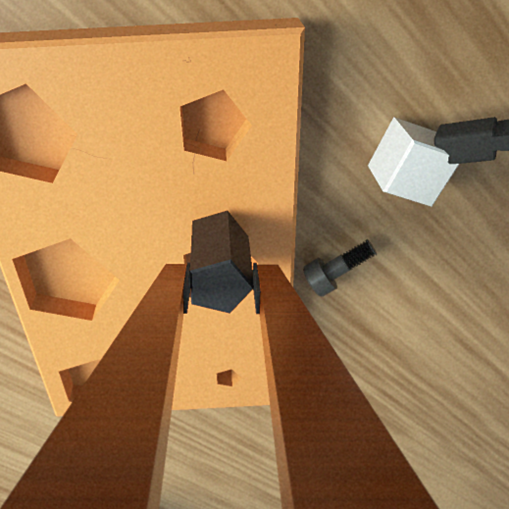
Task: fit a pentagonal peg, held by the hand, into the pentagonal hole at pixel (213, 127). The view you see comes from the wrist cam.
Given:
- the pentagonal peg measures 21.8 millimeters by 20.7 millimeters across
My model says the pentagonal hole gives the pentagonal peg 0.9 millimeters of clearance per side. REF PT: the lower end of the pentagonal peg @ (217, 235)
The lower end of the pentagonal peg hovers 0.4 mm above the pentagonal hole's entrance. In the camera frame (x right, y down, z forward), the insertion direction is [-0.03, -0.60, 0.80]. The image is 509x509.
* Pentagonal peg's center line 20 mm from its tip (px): (218, 265)
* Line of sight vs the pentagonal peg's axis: 30.9°
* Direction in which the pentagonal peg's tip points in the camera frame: [-0.03, -0.58, 0.81]
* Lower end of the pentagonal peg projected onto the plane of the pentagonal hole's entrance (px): (217, 234)
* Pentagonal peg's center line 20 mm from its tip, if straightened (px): (218, 266)
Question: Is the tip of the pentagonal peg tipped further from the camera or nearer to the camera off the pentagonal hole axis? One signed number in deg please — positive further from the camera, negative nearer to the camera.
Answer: 1.2
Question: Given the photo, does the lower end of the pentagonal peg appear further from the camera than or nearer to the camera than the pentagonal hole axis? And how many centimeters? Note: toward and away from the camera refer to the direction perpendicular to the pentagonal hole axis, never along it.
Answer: Further, 4.1 cm
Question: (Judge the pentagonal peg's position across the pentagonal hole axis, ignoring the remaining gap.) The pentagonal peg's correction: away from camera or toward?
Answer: Toward the camera.
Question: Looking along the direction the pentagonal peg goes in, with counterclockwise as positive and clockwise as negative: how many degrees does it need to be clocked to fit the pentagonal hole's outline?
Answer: 3.1°
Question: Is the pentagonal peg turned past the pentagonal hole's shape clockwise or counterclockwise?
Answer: clockwise
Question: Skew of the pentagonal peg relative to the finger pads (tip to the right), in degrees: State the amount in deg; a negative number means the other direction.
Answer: -1.6
